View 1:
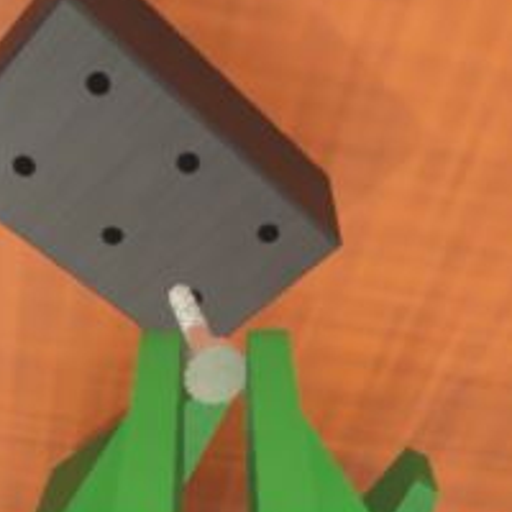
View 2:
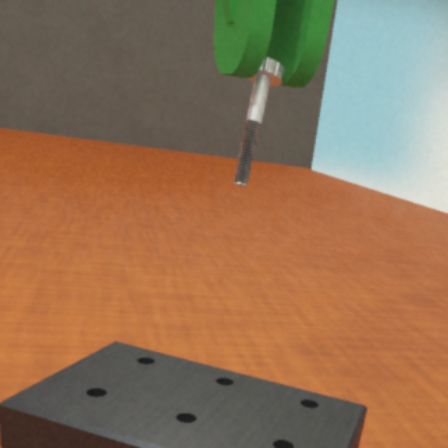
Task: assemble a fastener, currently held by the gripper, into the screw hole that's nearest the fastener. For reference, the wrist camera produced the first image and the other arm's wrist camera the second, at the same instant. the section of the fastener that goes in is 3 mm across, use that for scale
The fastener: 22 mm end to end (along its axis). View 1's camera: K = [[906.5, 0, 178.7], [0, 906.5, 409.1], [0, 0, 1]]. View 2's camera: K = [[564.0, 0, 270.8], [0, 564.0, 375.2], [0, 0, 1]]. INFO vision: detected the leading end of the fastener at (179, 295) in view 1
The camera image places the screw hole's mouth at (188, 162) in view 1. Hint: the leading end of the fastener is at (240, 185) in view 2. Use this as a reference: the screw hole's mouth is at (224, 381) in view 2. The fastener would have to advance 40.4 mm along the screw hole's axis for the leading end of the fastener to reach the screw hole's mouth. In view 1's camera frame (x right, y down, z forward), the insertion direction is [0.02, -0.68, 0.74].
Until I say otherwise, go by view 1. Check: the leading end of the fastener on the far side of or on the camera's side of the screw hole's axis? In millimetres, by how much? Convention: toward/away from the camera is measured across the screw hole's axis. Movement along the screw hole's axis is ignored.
2 mm to the camera's side
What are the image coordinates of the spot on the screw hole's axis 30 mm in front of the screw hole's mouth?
(184, 265)
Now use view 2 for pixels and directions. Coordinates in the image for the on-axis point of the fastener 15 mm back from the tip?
(257, 104)
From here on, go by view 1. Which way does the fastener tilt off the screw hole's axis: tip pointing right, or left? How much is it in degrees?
11° left
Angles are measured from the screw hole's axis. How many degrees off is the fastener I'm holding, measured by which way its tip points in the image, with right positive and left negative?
-11°
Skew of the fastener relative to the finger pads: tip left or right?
Left
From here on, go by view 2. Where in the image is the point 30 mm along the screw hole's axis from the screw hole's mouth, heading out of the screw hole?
(240, 242)
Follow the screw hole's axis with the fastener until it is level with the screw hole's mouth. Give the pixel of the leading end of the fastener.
(219, 377)
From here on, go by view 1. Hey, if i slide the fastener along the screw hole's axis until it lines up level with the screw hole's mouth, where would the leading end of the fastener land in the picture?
(186, 149)
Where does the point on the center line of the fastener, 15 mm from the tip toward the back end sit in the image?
(203, 346)
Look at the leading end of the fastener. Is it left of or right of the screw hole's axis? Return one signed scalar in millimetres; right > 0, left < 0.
0
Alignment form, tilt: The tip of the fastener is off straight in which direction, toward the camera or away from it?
The tip is off straight by 13° away from the camera.
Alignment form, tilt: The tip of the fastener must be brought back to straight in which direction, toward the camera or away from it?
The tip must be brought back 13° toward the camera.
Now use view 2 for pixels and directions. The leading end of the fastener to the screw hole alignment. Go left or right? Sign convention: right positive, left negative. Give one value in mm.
1
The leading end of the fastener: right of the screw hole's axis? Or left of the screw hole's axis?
Left
